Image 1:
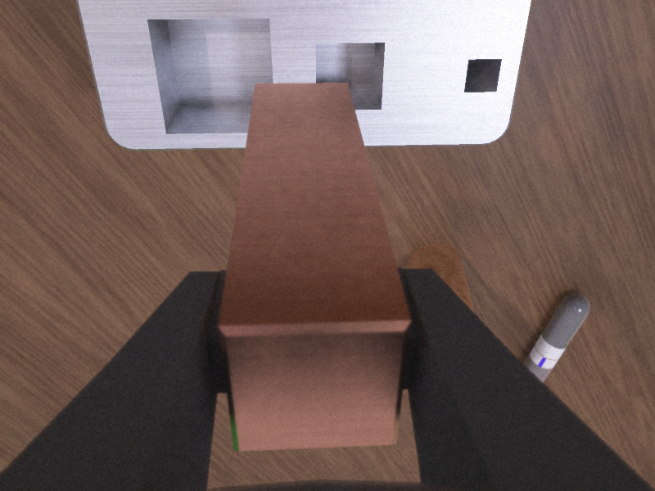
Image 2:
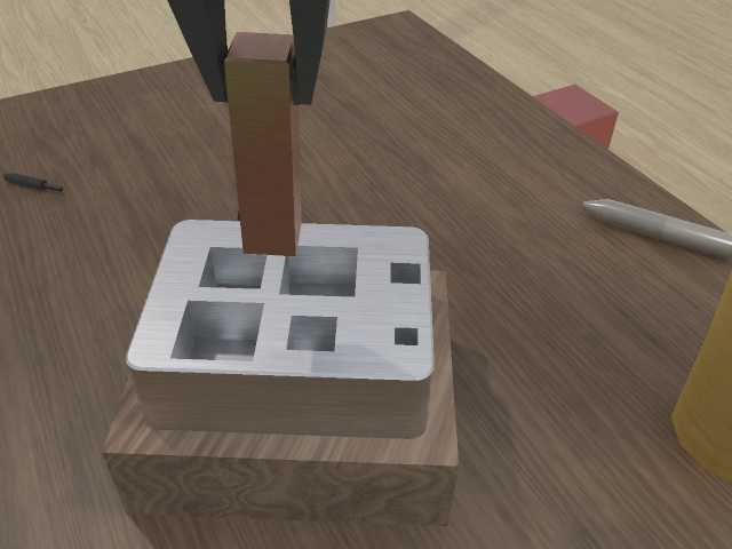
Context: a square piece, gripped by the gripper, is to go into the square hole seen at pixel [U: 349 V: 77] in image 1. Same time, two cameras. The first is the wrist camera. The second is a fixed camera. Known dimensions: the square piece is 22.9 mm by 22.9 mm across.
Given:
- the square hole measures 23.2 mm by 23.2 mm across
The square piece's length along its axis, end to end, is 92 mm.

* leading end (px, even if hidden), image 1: (302, 125)
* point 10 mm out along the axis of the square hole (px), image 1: (351, 87)
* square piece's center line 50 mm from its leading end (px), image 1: (307, 226)
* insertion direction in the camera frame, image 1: [-0.03, -0.56, 0.83]
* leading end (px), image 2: (273, 239)
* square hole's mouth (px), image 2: (312, 333)
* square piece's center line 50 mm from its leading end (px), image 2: (267, 143)
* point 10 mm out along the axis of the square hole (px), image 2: (311, 318)
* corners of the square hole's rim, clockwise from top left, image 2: (291, 315), (337, 317), (334, 351), (286, 349)
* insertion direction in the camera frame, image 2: [-0.01, 0.74, 0.67]
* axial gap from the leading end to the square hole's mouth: 55 mm
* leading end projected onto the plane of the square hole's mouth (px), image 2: (281, 324)
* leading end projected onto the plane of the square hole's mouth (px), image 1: (302, 63)
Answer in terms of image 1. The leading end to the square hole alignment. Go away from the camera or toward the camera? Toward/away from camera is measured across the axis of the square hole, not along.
away
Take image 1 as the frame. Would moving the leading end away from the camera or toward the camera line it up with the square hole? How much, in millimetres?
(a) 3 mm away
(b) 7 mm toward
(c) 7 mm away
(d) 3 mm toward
c
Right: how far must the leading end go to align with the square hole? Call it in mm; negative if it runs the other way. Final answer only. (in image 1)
15
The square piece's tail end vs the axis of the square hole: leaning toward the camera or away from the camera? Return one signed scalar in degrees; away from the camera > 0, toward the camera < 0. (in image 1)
0
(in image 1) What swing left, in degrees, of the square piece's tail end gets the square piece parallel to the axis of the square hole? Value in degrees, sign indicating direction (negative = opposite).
1
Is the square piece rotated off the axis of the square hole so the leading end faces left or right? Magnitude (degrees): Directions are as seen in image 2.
left, 1°
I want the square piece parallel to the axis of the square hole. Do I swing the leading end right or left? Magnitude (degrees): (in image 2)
right, 1°
